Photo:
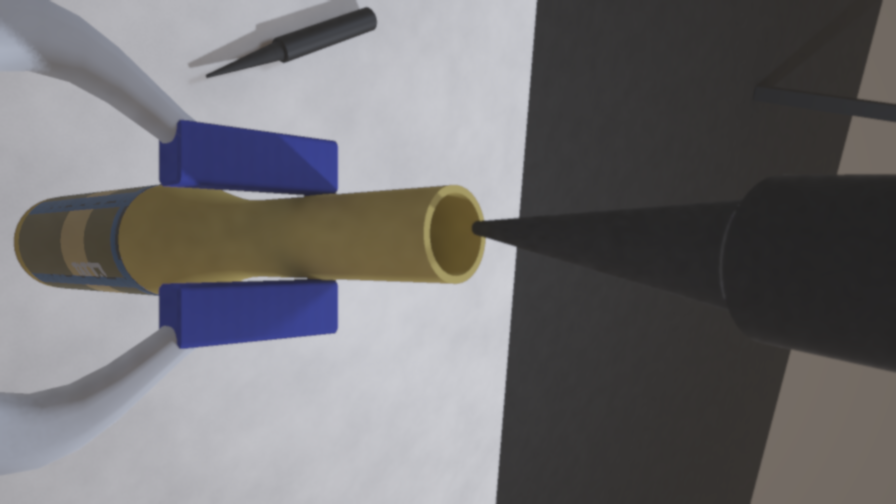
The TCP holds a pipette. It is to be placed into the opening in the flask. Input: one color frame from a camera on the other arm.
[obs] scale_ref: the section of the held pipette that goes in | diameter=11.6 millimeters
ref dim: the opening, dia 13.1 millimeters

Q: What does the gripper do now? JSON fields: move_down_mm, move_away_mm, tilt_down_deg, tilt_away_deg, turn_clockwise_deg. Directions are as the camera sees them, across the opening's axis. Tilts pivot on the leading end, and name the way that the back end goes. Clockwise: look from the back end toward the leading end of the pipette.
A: {"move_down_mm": 0.9, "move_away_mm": -1.2, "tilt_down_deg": -4, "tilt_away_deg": 20, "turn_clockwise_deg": 0}
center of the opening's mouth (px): (456, 234)
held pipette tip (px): (477, 228)
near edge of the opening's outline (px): (429, 235)
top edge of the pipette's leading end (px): (477, 220)
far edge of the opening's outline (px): (481, 233)
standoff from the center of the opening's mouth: 3.2 mm
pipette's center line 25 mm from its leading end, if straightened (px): (629, 223)
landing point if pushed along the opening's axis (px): (461, 228)
